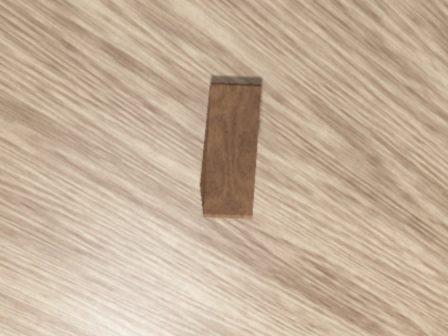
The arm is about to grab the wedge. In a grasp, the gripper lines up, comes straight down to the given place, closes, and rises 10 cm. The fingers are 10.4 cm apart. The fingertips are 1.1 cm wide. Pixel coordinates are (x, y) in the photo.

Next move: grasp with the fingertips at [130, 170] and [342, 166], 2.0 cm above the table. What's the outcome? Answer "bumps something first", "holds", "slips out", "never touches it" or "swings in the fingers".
holds
